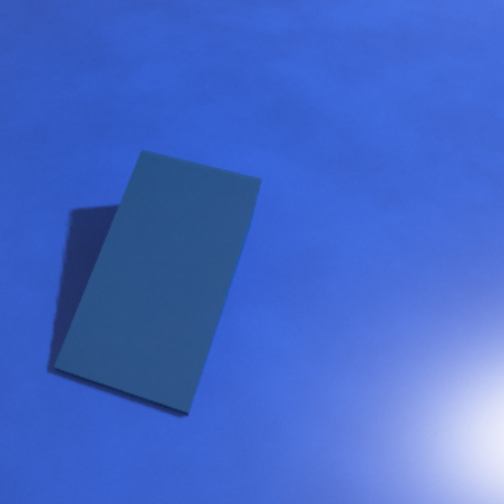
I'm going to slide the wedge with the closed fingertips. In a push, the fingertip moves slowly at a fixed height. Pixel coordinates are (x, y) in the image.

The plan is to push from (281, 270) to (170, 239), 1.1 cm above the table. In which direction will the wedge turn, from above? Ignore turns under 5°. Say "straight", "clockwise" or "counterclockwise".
counterclockwise
